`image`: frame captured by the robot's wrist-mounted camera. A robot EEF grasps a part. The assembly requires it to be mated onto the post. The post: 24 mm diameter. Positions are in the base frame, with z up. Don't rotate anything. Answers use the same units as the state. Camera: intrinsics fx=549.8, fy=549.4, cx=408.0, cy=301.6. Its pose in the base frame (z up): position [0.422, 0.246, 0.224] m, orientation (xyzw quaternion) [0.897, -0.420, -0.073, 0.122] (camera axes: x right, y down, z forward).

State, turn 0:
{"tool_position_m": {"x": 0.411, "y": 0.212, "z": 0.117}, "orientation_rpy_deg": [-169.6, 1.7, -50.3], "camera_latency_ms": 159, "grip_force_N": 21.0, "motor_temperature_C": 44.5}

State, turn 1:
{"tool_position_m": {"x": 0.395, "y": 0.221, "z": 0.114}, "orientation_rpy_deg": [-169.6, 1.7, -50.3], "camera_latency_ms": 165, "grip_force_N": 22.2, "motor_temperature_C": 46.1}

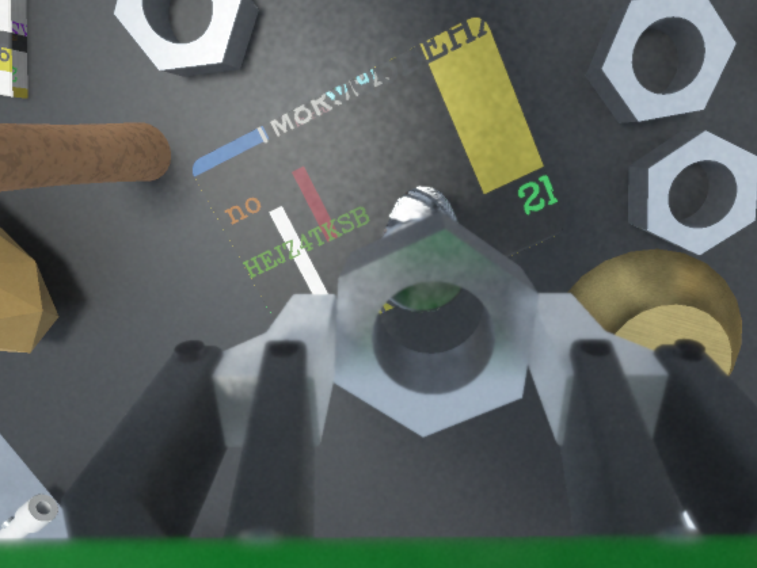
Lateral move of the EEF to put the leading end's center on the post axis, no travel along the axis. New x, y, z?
{"x": 0.400, "y": 0.228, "z": 0.114}
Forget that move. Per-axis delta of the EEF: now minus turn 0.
{"x": -0.016, "y": 0.009, "z": -0.003}
